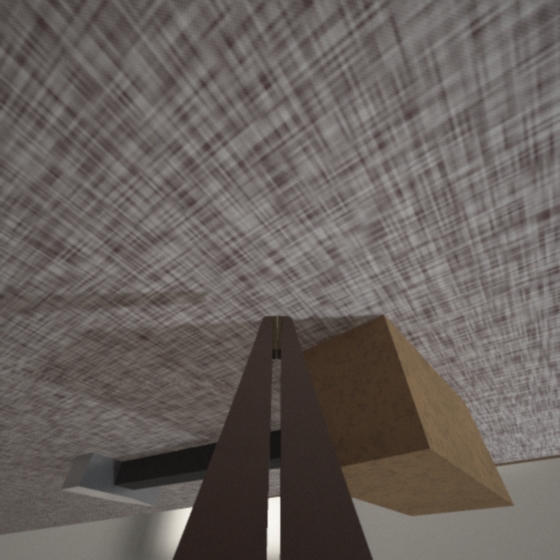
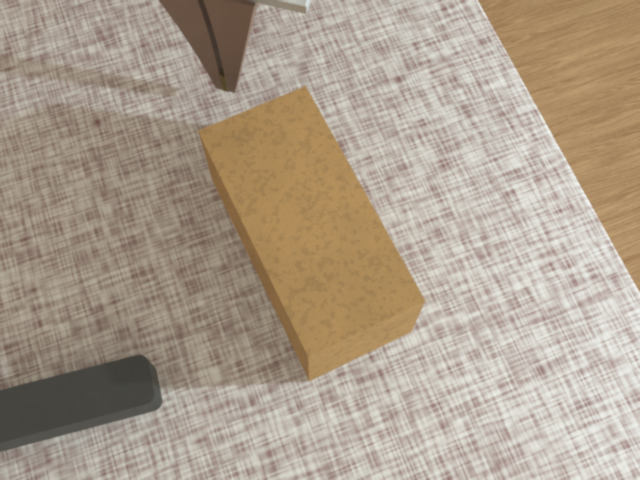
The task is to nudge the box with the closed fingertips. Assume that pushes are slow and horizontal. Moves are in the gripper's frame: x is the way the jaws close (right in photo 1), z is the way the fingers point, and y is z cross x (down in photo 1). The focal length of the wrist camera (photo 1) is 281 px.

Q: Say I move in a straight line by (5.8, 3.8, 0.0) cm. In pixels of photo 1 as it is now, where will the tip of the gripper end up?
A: (395, 371)

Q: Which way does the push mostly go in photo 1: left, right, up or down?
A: right

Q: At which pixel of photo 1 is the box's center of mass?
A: (399, 431)

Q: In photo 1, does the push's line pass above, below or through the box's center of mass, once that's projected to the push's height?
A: Above it

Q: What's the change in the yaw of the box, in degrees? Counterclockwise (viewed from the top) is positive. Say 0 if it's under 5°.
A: -16
